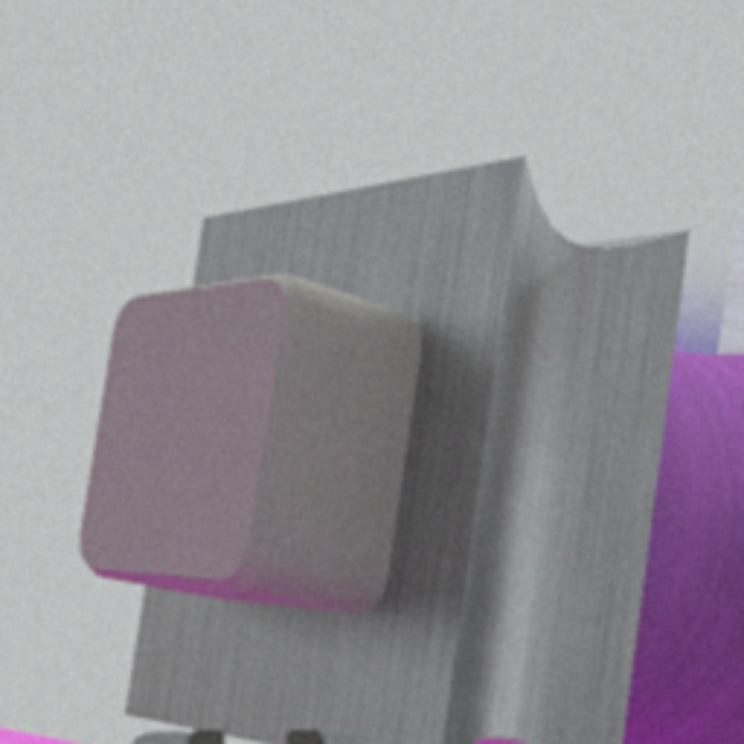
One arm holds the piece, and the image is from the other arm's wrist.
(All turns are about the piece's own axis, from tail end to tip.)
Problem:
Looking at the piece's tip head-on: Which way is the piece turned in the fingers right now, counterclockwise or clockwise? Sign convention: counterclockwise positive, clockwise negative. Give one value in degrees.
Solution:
4.3

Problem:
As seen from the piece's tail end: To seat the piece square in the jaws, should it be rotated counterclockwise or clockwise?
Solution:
counterclockwise

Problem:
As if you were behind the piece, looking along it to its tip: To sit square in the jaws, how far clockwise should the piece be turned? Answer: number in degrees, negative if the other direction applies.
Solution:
-4.3
